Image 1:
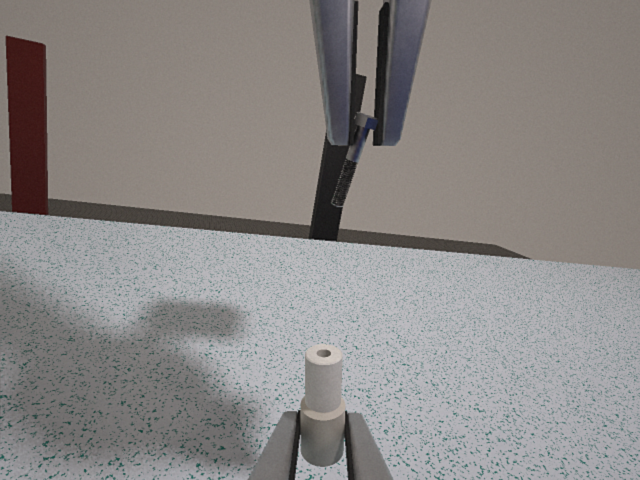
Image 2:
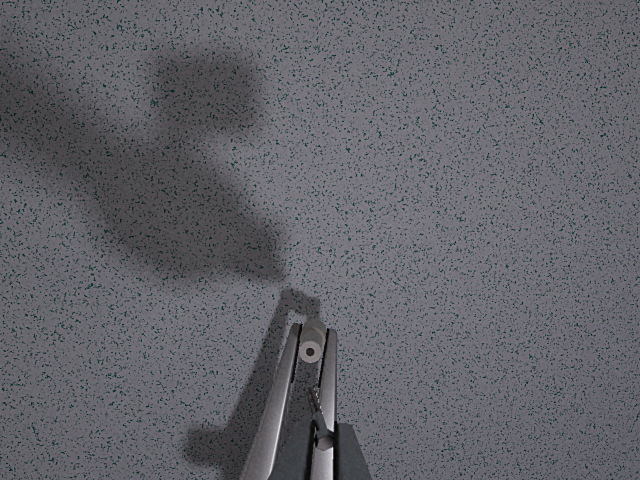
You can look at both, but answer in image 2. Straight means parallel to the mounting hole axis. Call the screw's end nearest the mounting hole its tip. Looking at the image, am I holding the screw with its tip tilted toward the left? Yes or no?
Yes

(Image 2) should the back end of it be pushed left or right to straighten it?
left

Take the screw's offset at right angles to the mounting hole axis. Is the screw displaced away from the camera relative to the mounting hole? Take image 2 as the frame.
No

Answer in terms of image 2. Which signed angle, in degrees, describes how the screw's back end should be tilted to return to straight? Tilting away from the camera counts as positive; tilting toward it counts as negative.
-8.9°

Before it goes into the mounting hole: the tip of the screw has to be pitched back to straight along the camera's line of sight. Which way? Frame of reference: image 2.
Away from the lens

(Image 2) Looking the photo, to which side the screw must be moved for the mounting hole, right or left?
Left

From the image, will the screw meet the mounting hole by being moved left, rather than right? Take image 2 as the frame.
Yes

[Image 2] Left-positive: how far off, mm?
-3.1 mm
